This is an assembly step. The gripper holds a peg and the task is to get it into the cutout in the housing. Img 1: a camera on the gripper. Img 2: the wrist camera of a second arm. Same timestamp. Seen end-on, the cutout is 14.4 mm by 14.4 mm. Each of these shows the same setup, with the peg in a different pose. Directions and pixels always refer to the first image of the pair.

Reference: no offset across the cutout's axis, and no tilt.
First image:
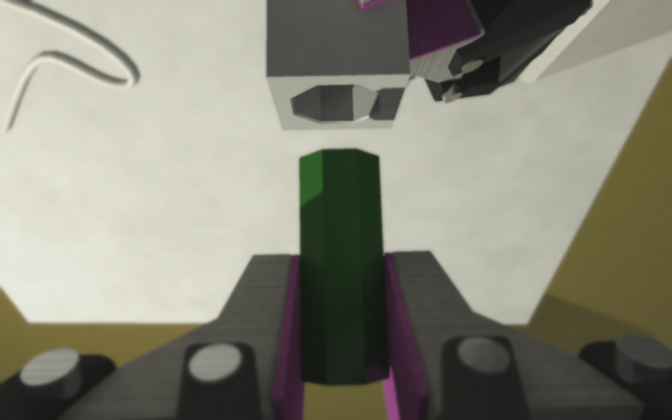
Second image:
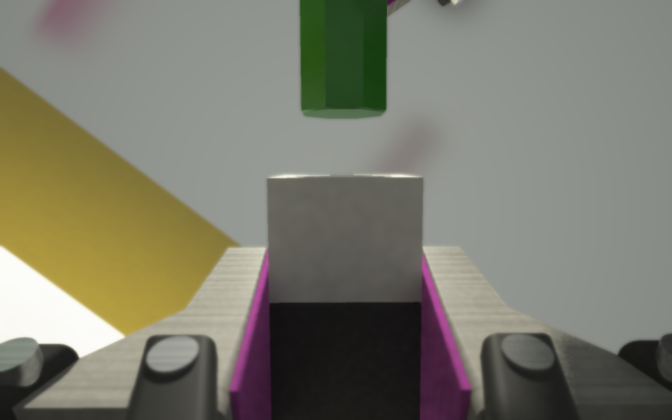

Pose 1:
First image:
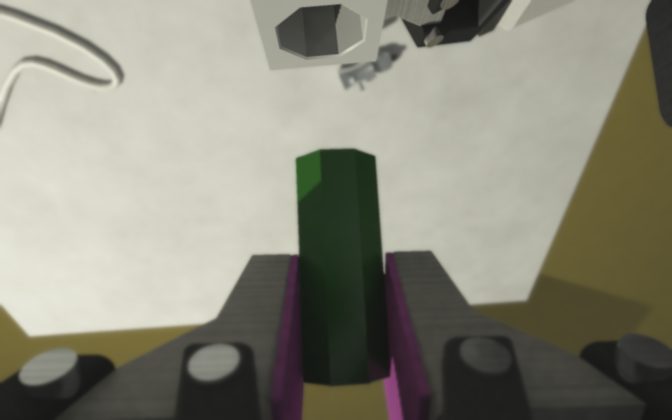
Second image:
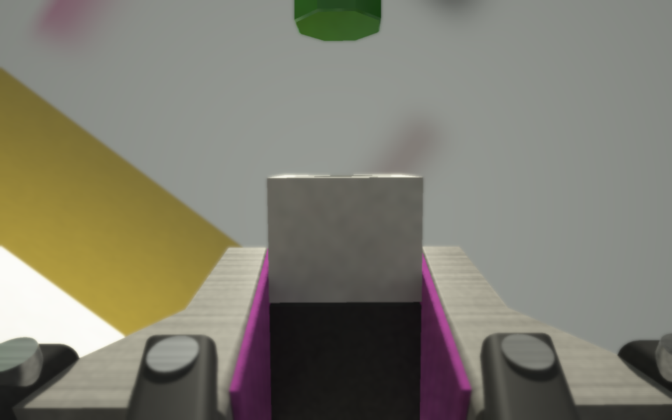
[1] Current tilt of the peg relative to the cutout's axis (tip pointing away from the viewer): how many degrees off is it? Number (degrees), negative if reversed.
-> 0.3
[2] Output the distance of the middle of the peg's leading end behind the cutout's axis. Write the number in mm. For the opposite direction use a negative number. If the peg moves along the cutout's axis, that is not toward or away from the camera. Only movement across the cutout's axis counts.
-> 0.7
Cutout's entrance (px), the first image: (321, 34)
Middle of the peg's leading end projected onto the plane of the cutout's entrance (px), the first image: (322, 37)
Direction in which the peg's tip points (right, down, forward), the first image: [-0.05, -0.98, 0.19]

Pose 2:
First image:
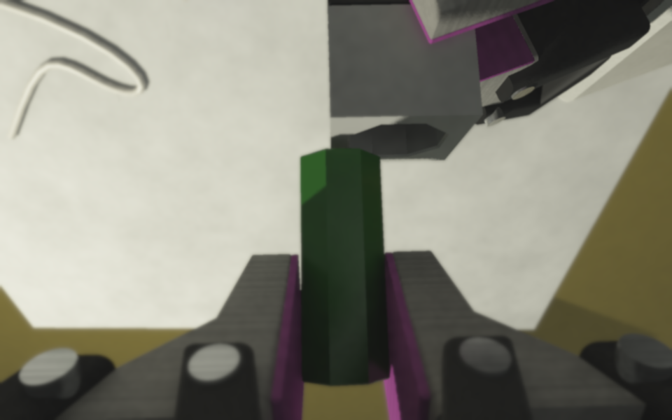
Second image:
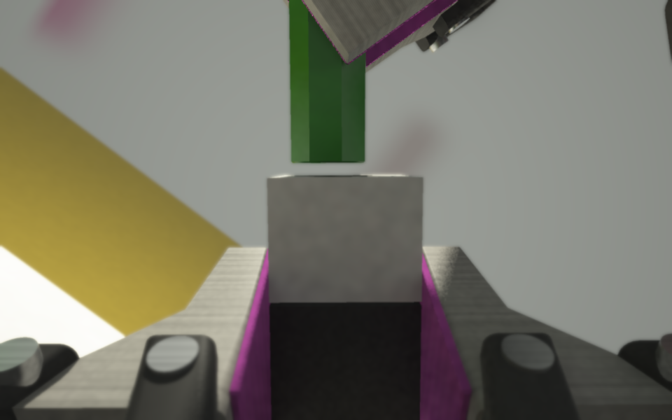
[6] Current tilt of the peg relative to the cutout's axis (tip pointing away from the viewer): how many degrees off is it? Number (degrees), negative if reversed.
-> 0.0
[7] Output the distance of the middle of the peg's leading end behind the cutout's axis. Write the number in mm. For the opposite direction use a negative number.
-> 1.5
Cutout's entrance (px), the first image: (395, 142)
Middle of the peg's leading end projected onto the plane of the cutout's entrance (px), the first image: (338, 148)
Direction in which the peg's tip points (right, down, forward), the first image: [-0.02, -0.98, 0.19]

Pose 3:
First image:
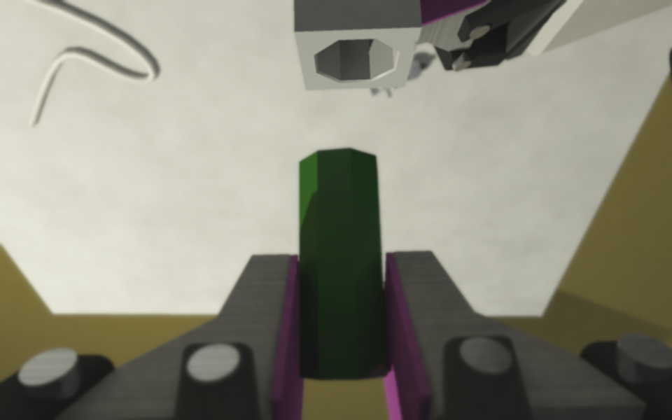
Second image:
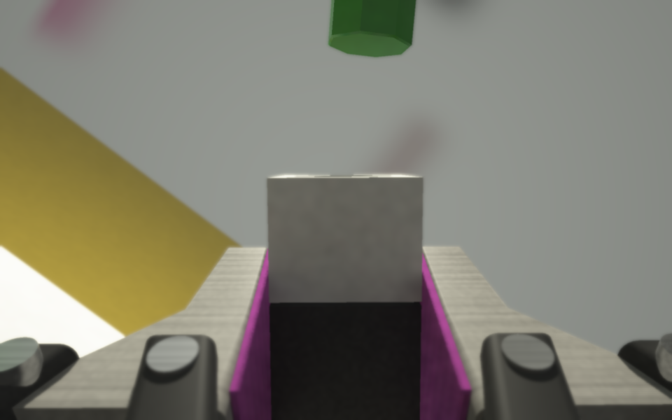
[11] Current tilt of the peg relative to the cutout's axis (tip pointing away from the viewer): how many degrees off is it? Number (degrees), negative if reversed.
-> 4.9
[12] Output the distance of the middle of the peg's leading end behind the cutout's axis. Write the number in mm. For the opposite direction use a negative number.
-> -4.2
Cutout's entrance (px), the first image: (356, 62)
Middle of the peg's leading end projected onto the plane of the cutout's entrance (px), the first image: (336, 51)
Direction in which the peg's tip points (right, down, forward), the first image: [-0.02, -0.96, 0.27]

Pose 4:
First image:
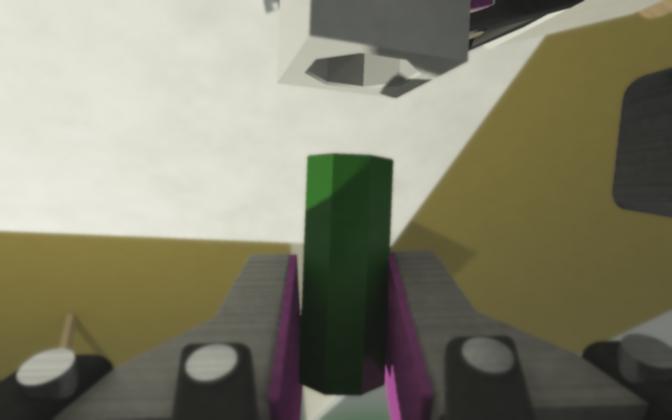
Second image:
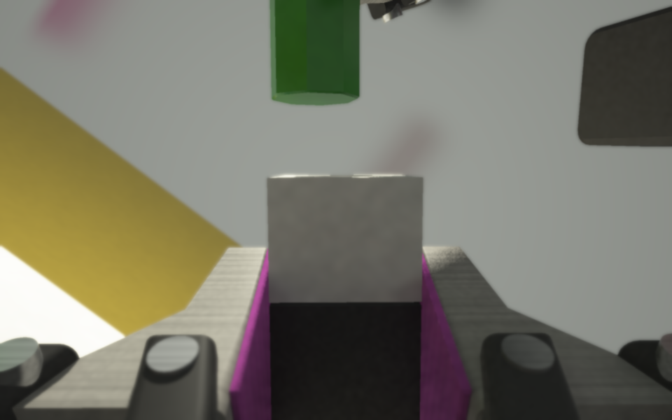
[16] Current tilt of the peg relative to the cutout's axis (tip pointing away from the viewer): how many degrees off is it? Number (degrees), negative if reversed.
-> 0.0
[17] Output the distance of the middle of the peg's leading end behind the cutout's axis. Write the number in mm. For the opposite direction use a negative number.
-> 4.1
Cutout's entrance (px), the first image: (362, 73)
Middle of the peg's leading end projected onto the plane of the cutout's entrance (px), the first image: (352, 81)
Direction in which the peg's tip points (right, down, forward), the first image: [0.04, -1.00, -0.01]

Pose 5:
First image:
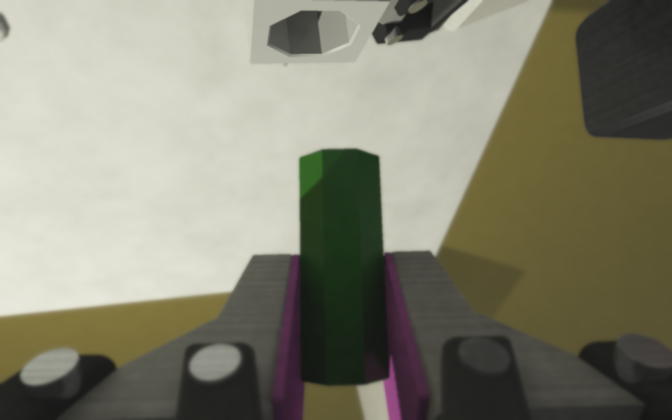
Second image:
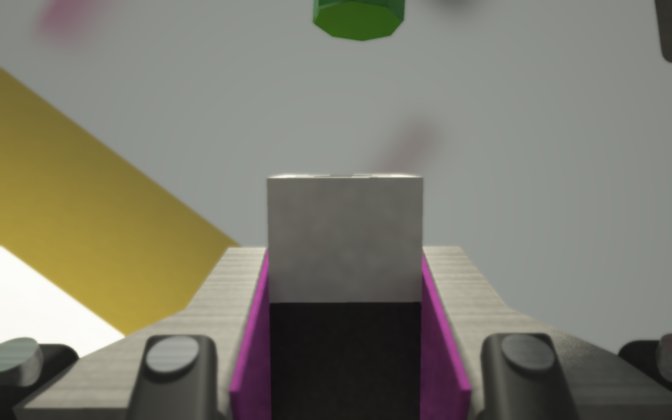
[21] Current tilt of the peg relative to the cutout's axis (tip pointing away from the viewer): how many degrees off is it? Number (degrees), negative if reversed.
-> 5.2
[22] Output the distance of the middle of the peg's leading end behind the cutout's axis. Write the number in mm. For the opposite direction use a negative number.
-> -1.7
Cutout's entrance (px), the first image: (312, 36)
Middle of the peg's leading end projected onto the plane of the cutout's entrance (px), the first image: (322, 29)
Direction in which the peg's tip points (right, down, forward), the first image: [-0.02, -0.98, 0.19]
